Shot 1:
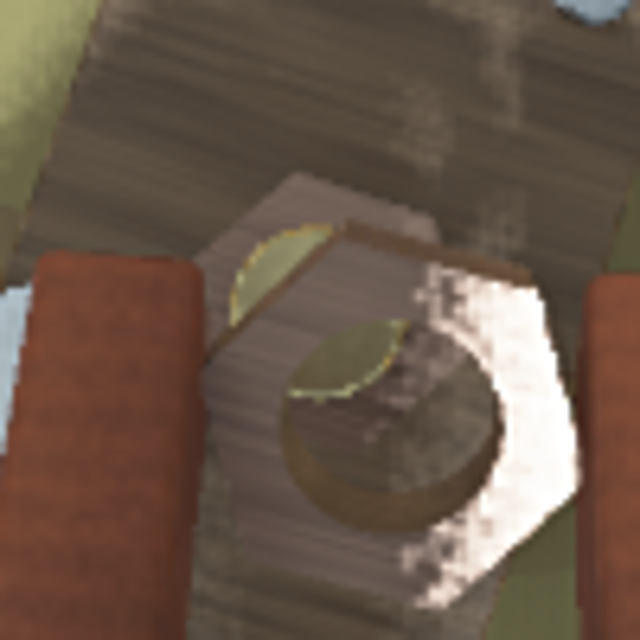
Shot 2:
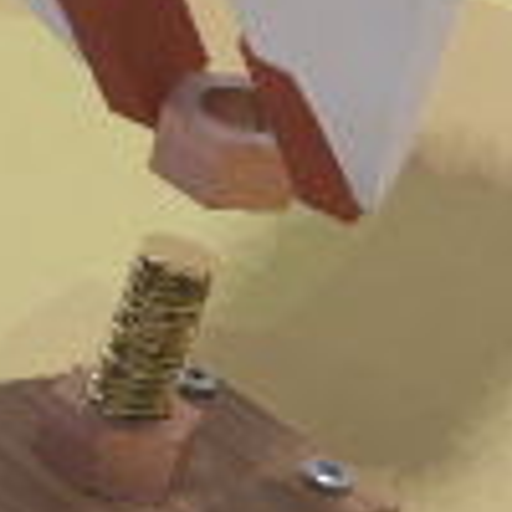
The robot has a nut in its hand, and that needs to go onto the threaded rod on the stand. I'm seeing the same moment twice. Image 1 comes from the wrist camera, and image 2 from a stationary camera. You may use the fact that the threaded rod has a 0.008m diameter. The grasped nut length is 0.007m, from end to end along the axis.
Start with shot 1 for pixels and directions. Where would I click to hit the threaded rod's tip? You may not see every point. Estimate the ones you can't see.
(317, 312)

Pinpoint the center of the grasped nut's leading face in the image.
(392, 393)

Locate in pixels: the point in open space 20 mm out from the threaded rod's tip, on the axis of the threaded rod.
(303, 311)

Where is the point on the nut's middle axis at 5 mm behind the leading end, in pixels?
(391, 418)

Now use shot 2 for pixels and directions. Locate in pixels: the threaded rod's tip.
(180, 251)

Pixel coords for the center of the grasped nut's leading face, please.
(226, 176)

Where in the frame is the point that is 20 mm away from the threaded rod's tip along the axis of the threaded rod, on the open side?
(249, 48)

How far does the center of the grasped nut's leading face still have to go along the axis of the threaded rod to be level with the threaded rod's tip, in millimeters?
10 mm

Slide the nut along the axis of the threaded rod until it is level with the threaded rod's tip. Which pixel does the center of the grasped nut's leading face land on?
(193, 273)

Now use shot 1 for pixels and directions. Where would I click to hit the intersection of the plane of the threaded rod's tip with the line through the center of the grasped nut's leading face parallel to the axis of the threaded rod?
(390, 386)

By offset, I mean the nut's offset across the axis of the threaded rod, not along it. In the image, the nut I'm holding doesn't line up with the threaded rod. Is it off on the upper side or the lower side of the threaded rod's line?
lower

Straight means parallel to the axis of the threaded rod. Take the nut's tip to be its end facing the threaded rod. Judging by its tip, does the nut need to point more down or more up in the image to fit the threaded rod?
down

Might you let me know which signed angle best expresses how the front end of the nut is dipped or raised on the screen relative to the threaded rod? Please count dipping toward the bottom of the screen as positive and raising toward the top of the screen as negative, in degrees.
-9°
